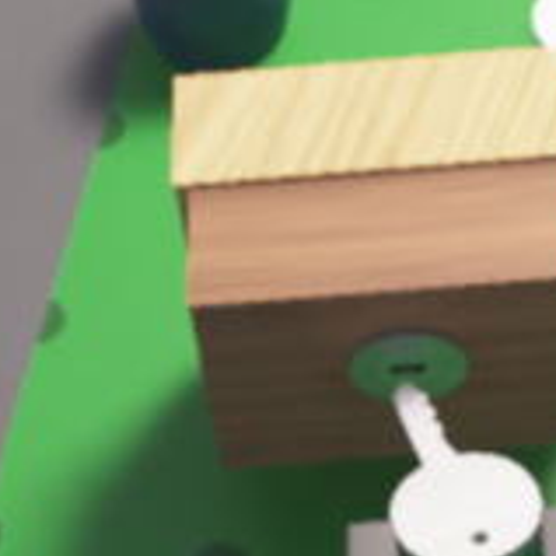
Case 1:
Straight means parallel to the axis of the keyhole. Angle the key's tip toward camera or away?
toward
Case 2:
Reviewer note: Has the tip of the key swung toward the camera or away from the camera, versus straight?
The tip has swung 16° away from the camera.
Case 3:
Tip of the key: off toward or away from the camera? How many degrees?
Away, 16°
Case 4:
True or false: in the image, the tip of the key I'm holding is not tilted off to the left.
False
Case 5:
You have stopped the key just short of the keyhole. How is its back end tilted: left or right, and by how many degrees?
Right, 15°
